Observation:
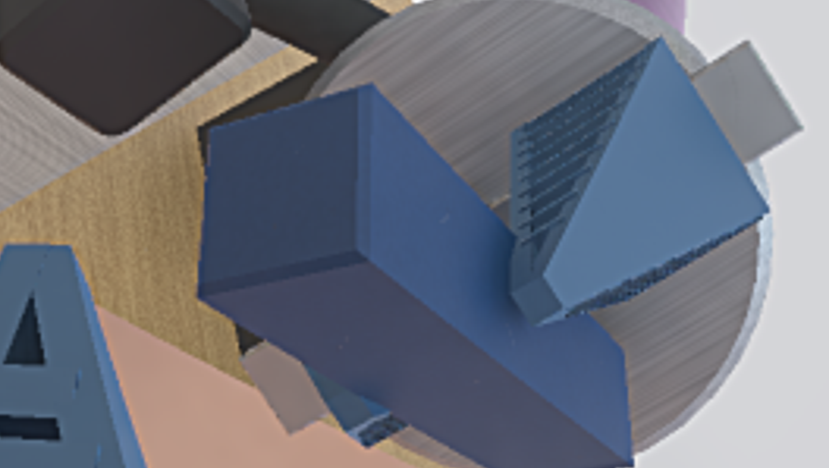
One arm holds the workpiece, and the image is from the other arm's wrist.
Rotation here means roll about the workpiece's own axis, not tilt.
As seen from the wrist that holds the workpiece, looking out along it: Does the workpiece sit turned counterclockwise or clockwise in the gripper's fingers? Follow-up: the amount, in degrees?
Counterclockwise, 18 deg
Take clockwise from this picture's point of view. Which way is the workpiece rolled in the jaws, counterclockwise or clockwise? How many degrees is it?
Clockwise, 18 deg
